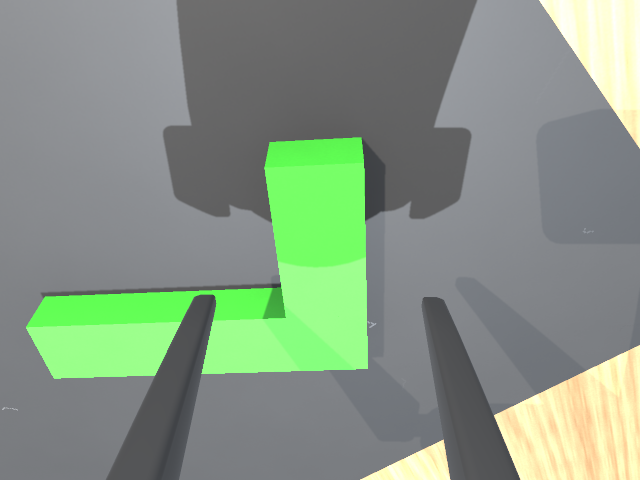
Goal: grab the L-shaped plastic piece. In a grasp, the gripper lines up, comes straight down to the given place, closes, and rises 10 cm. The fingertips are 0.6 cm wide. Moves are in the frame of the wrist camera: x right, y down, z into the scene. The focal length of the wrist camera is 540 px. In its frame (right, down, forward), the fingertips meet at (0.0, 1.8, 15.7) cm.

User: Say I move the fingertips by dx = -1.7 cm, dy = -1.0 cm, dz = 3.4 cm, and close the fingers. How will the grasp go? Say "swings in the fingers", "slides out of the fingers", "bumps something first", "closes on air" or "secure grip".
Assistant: bumps something first
